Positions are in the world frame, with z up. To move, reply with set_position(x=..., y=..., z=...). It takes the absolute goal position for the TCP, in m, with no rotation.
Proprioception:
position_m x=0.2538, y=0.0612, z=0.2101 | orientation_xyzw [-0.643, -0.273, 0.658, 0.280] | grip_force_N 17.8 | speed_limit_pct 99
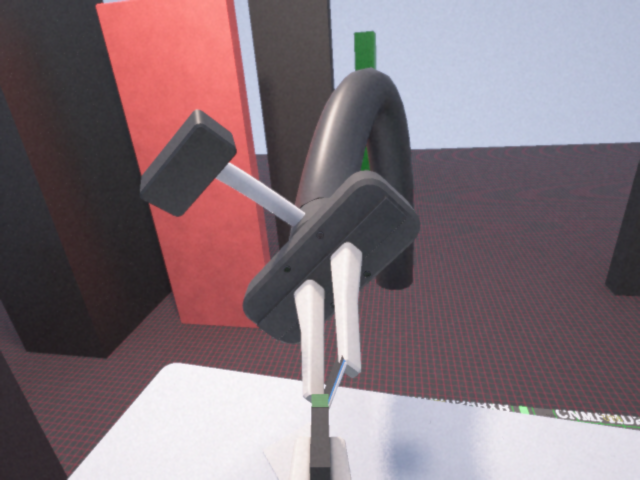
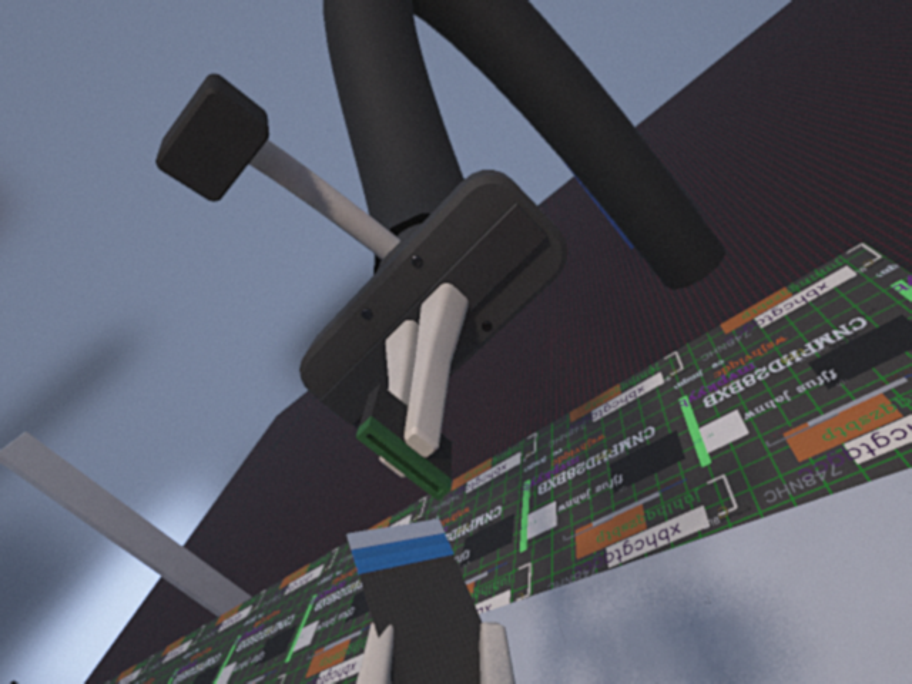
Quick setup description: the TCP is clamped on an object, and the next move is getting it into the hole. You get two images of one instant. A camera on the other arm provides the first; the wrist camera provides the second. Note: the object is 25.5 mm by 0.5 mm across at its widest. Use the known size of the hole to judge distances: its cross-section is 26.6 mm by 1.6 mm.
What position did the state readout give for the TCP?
x=0.2538, y=0.0612, z=0.2101
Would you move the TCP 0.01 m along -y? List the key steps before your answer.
Now at x=0.2538, y=0.0612, z=0.2101
Move by x=0.0000, y=-0.0100, z=0.0000
x: 0.2538 + 0.0000 = 0.2538
y: 0.0612 - 0.0100 = 0.0512
z: 0.2101 + 0.0000 = 0.2101
So: set_position(x=0.2538, y=0.0512, z=0.2101)
